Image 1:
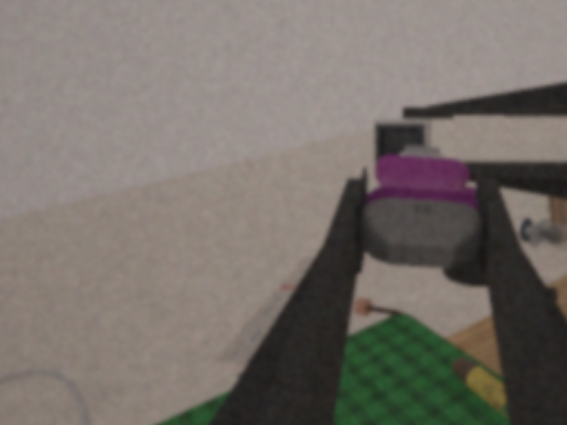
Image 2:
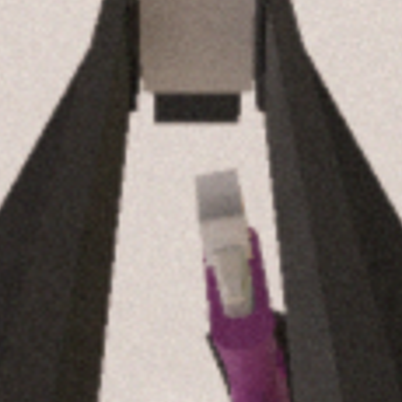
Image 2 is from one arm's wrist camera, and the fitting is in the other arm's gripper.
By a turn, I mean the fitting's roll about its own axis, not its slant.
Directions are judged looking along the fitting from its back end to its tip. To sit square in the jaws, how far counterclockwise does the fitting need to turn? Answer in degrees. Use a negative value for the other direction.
3
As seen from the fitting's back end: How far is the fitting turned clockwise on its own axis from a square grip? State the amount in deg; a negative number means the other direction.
3
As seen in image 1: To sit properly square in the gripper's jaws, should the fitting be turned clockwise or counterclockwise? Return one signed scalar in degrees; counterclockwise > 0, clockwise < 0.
3
